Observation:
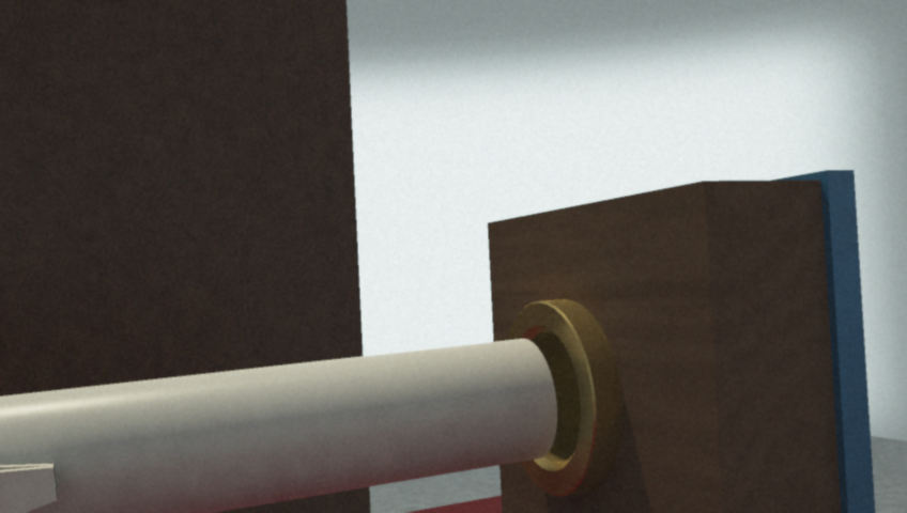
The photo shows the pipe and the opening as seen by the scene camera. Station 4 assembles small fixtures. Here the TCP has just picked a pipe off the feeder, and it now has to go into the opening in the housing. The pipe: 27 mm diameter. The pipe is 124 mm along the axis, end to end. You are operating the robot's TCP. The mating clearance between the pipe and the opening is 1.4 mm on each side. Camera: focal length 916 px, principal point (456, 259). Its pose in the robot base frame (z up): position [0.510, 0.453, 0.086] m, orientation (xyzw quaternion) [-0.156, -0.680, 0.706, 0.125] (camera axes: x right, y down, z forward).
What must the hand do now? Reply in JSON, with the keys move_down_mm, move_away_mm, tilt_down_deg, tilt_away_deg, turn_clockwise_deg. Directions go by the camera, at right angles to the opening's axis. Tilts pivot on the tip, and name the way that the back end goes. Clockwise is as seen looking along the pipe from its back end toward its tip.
{"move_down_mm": 0.2, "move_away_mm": 0.5, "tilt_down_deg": -2, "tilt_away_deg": -1, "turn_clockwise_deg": 0}
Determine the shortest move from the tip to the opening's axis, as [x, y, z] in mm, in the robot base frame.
[0.0, -0.5, -0.3]
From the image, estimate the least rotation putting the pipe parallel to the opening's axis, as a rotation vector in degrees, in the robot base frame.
[0, -2, 1]
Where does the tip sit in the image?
(528, 398)
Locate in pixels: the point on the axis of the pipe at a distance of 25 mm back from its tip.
(424, 412)
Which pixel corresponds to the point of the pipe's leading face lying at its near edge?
(555, 395)
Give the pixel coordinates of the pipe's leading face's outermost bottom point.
(537, 458)
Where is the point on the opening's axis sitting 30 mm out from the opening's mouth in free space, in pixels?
(420, 410)
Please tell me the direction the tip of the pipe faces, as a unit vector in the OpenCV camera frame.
[0.93, -0.07, 0.37]
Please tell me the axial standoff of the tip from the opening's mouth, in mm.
4.0
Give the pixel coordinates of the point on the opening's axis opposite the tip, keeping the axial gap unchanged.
(527, 399)
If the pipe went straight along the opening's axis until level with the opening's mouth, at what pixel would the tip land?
(544, 396)
